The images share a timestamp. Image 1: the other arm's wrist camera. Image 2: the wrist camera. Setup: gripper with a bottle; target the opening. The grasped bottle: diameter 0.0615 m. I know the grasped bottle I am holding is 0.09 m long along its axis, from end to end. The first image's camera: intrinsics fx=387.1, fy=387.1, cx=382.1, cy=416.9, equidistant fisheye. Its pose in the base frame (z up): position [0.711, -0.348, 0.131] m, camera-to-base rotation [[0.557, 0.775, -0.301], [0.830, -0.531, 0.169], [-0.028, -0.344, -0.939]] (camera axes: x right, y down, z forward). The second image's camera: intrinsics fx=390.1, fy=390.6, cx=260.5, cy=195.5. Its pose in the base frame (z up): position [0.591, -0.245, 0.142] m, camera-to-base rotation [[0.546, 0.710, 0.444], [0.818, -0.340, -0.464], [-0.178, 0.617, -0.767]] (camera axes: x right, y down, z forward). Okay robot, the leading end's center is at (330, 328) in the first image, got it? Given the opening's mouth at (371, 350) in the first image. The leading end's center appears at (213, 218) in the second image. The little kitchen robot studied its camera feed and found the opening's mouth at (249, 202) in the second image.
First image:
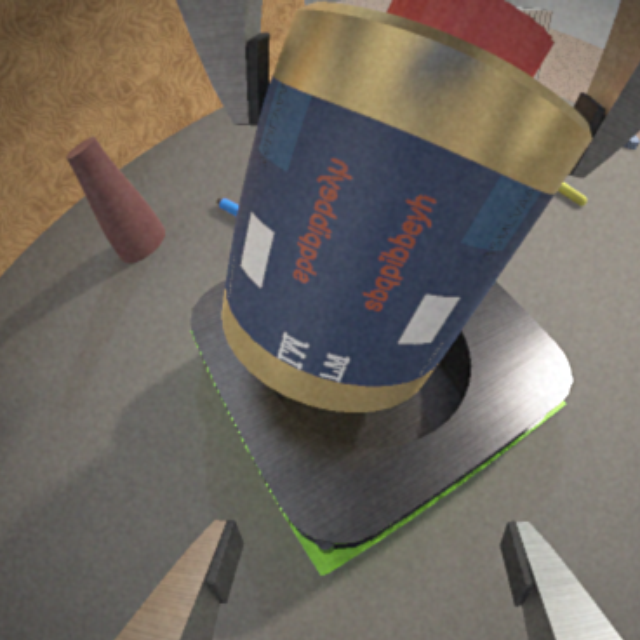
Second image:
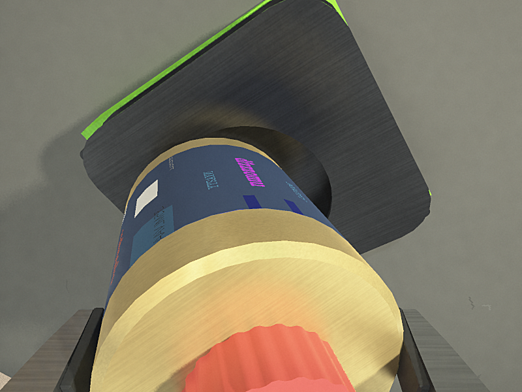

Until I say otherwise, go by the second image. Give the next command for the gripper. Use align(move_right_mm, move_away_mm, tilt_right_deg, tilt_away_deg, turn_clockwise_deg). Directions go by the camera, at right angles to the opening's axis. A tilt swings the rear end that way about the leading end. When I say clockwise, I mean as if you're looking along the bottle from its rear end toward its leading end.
align(12.4, -2.6, -13, 14, 0)
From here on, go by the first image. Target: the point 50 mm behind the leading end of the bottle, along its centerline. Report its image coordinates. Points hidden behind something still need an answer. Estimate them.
(399, 165)
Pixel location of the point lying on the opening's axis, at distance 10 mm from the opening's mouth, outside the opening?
(374, 330)
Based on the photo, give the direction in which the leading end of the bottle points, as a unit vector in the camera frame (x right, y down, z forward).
[-0.37, 0.57, 0.74]
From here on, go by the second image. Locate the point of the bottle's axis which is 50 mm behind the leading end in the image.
(237, 300)
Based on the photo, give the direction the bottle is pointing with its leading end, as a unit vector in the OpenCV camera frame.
[-0.23, -0.37, 0.90]
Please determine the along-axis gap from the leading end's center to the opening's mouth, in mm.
10.4 mm
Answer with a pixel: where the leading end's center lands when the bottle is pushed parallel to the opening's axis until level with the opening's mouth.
(216, 202)
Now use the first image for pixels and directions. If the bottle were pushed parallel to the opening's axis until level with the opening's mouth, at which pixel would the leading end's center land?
(330, 349)
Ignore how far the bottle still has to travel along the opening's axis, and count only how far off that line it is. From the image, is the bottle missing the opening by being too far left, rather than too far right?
Yes
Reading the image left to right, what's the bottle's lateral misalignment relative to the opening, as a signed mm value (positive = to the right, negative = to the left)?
-12.7 mm
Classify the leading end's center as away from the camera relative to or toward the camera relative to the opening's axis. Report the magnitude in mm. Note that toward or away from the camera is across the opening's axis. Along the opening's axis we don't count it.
toward, 0.6 mm
